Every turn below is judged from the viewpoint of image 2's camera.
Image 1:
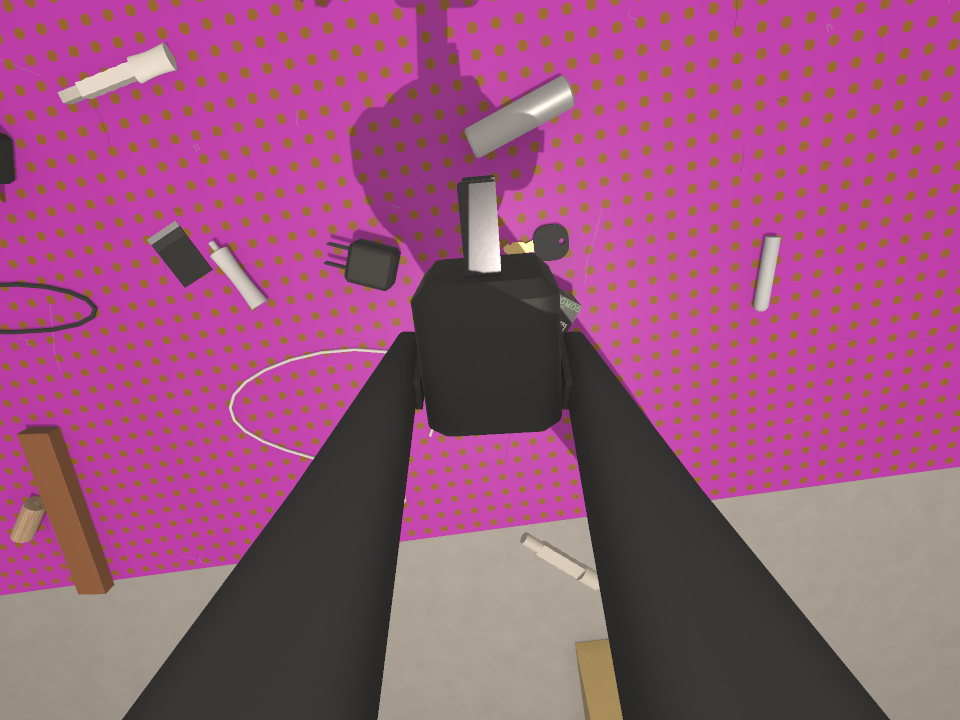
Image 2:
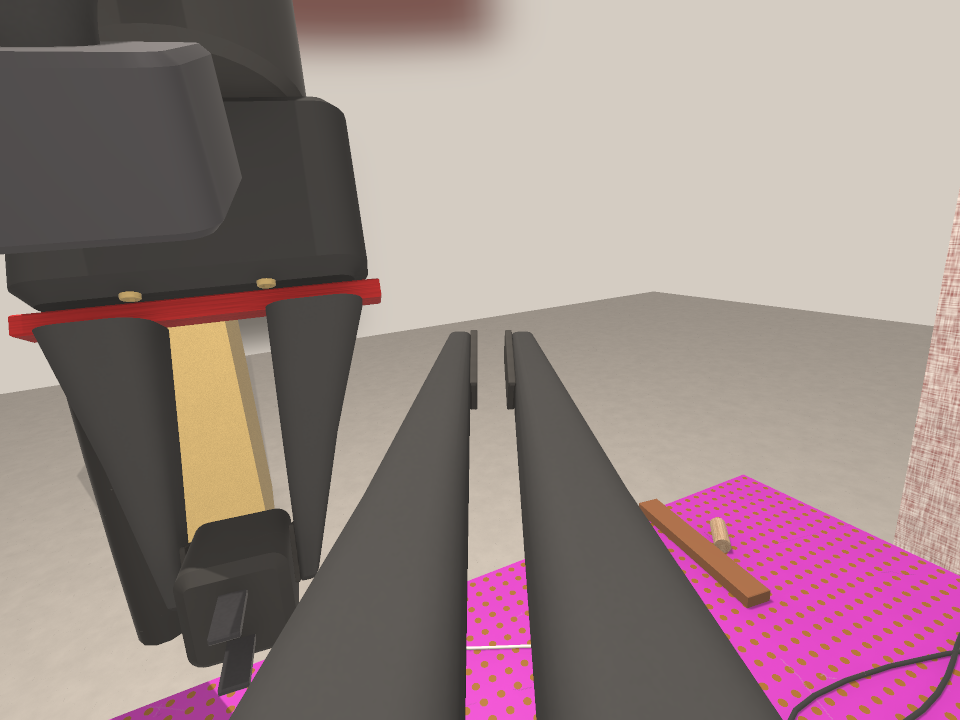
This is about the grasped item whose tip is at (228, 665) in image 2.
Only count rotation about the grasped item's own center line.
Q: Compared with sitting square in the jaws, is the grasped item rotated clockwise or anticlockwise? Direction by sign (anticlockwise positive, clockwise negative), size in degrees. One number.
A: -1.6
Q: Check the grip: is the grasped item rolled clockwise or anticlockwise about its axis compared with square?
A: Clockwise
